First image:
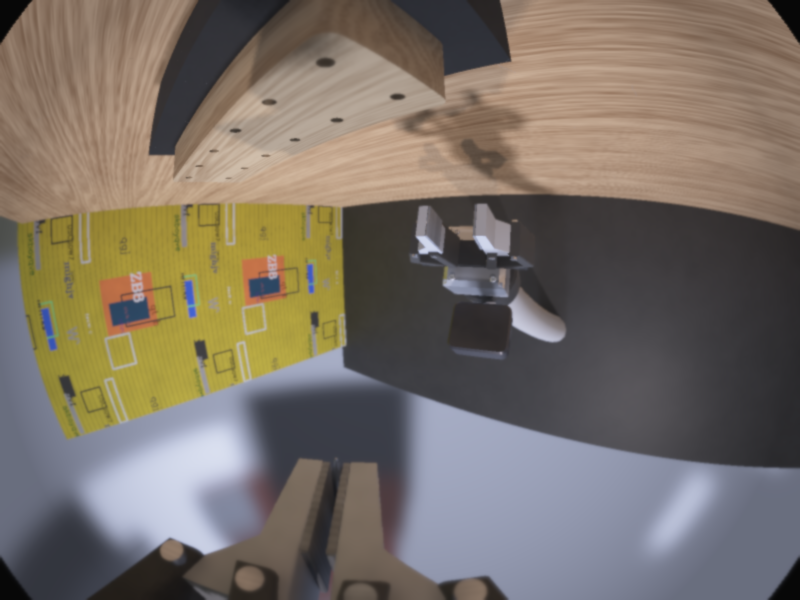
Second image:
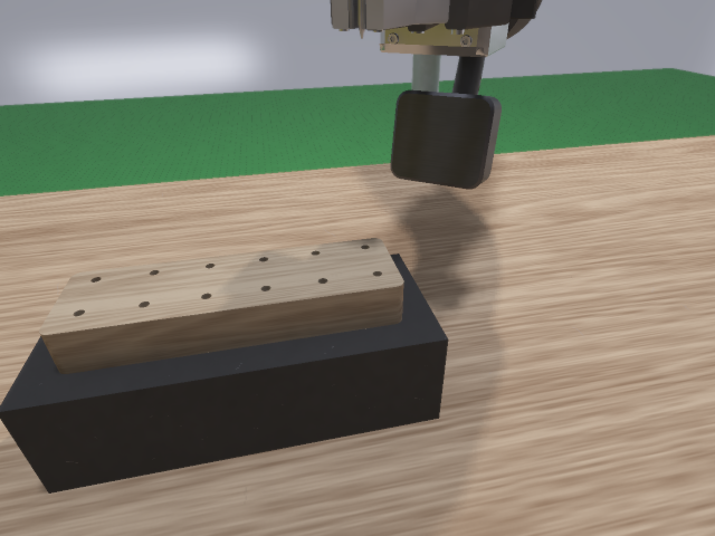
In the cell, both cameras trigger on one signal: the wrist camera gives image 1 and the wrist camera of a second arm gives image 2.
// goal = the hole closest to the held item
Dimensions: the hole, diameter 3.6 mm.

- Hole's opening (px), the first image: x=325, y=62
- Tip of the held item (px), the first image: x=336, y=458
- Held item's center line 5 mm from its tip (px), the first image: x=337, y=475
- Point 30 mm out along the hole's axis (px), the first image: x=319, y=220
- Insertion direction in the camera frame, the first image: [0.00, -0.98, -0.21]
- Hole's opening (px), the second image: x=365, y=247
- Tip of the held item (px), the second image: x=361, y=39
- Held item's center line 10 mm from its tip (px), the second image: x=361, y=3
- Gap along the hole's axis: 77.9 mm
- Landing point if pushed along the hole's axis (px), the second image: x=364, y=246
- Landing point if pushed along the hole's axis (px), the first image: x=322, y=63

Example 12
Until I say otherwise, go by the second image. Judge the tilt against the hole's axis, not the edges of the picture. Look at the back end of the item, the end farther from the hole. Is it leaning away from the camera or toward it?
Away

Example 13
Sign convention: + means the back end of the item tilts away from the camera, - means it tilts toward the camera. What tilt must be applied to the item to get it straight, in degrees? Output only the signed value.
-4
